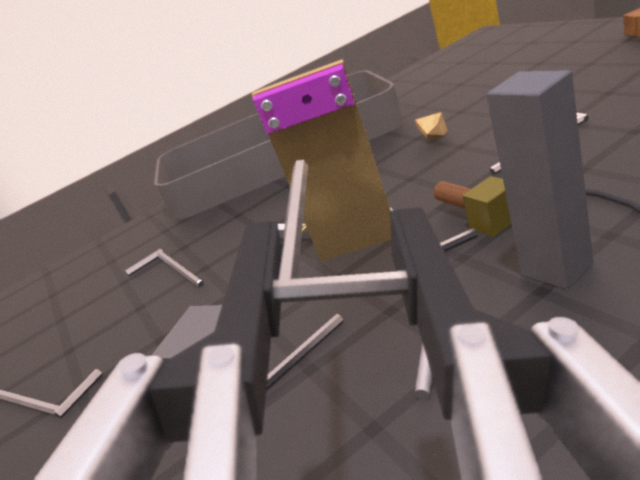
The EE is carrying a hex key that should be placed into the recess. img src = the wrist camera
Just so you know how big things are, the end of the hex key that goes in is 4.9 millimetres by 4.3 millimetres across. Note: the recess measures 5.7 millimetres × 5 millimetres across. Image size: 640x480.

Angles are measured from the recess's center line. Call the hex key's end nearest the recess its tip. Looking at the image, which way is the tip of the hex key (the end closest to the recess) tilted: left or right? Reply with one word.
right

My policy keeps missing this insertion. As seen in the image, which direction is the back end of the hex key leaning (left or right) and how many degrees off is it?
Left, 2 degrees

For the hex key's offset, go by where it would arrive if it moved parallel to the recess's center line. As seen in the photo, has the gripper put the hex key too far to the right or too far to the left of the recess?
It has put it too far to the left.

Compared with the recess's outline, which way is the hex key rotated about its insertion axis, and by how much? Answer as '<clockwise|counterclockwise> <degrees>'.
clockwise 14

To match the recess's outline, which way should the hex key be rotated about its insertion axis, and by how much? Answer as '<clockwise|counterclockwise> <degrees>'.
counterclockwise 14

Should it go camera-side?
No.
